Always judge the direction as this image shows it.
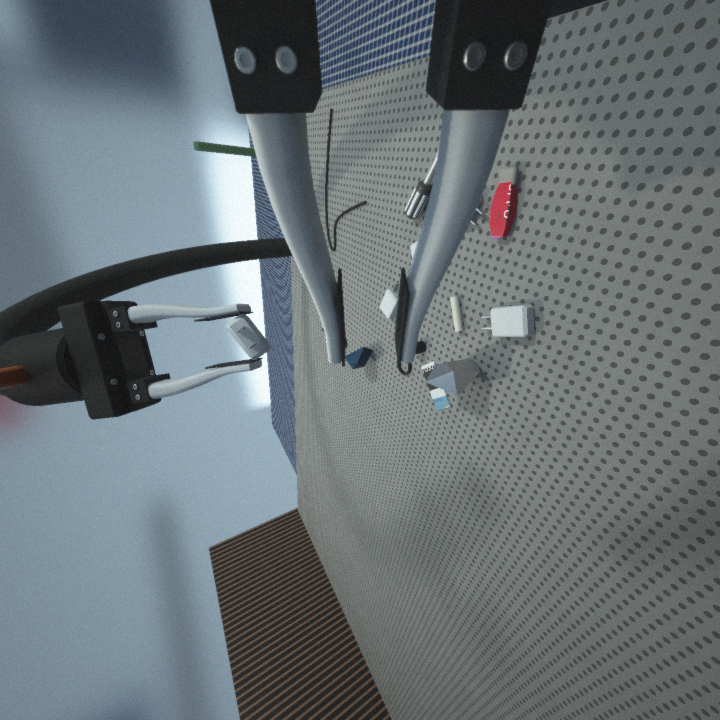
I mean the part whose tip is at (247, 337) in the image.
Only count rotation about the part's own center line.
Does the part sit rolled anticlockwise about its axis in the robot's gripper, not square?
yes
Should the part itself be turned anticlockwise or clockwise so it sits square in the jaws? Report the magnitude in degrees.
26.4° clockwise
